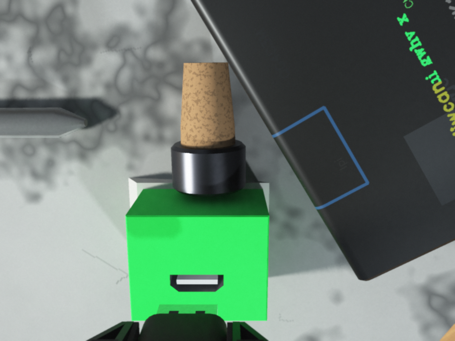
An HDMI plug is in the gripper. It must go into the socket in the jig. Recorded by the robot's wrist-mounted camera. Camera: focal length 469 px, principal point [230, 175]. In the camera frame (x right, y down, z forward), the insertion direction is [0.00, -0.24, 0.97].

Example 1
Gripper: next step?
Tilt the HDMI plug's rear end 3° away from the camera, pivoting on its tip. Shift the HDMI plug 1 mm right. Then push it straight in.
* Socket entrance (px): [196, 283]
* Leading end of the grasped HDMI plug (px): [188, 312]
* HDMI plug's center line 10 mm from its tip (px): [184, 334]
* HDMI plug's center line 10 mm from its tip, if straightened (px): [184, 336]
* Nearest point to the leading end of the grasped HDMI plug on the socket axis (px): [192, 312]
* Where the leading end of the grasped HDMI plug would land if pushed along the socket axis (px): [193, 283]
